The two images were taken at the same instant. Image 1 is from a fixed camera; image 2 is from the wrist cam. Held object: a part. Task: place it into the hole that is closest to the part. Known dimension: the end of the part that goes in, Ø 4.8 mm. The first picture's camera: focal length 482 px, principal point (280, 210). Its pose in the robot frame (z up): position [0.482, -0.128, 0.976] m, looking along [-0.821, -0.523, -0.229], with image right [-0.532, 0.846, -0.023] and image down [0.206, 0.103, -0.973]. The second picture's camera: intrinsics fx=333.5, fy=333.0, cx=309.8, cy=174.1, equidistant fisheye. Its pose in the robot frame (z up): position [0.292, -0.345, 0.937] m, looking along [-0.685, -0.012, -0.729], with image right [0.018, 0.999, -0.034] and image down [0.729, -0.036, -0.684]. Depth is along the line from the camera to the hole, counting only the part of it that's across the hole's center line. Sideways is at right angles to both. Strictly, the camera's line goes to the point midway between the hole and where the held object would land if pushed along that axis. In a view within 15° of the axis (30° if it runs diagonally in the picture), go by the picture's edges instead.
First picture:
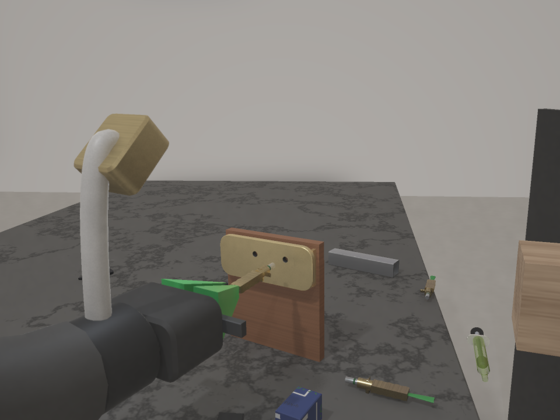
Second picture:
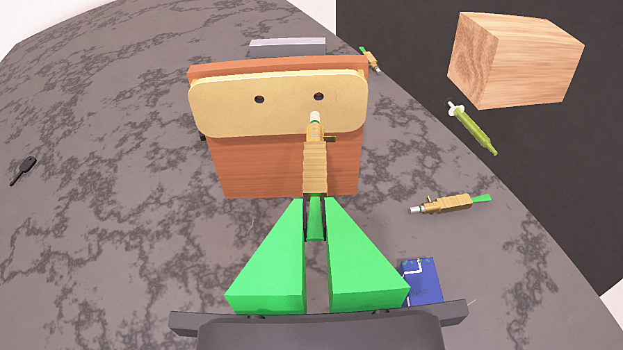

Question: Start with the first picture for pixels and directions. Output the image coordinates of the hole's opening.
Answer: (285, 259)

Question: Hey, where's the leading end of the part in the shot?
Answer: (273, 265)

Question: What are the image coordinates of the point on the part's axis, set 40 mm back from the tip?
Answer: (244, 283)

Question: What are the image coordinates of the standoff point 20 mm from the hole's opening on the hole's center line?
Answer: (272, 266)

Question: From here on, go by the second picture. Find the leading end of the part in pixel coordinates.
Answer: (314, 114)

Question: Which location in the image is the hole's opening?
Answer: (318, 96)

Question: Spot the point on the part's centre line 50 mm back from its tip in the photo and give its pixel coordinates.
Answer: (315, 194)

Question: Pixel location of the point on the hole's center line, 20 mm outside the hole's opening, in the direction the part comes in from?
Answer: (320, 118)

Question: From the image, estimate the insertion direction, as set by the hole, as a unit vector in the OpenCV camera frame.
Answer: [-0.02, -0.73, 0.68]

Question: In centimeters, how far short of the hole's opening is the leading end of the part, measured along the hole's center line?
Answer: 1.54 cm

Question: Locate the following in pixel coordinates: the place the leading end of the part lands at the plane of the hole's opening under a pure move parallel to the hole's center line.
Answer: (314, 97)

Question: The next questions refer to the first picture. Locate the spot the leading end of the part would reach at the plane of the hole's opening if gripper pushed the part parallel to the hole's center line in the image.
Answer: (282, 259)

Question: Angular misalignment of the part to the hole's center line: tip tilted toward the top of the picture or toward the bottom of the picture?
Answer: up

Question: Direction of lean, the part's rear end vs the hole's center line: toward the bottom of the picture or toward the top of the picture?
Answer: down

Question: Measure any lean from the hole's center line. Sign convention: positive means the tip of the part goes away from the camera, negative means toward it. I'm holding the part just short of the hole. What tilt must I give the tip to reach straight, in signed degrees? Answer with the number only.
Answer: 4

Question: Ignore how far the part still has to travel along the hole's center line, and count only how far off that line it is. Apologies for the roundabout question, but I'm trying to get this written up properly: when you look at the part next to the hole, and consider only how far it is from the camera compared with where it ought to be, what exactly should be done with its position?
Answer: Move it closer to the camera

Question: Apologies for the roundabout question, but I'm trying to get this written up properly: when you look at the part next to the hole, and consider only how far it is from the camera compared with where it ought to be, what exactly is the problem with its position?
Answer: It's too far from the camera

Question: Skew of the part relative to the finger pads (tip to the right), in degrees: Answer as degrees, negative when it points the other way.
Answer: 2
